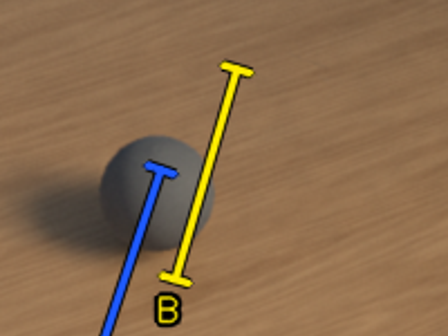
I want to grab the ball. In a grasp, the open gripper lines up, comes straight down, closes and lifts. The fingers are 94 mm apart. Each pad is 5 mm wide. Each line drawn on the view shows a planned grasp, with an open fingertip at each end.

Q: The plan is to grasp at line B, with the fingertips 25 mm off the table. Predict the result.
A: A finger catches its edge, and pushes it aside.
